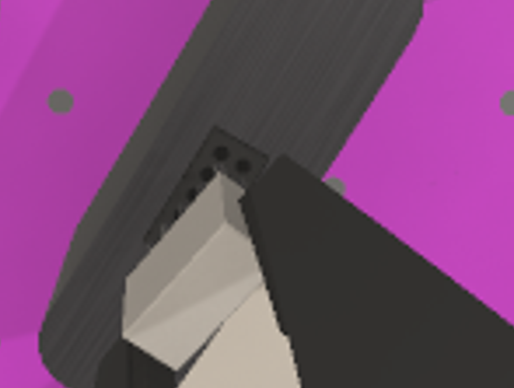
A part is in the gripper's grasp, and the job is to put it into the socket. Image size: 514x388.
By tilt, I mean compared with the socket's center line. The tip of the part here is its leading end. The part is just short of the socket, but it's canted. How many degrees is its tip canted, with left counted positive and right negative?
+2°
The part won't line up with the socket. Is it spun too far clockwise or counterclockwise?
It's spun 7° too far clockwise.
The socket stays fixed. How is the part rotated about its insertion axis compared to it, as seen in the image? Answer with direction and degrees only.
clockwise 7 degrees
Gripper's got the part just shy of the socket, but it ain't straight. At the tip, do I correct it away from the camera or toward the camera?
Away
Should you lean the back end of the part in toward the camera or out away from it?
toward
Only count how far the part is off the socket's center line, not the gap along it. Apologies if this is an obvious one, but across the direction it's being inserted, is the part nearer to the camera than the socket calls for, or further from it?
nearer
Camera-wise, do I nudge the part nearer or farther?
farther
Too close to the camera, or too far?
Too close.
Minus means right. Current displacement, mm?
1.2 mm
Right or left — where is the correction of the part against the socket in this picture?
Right
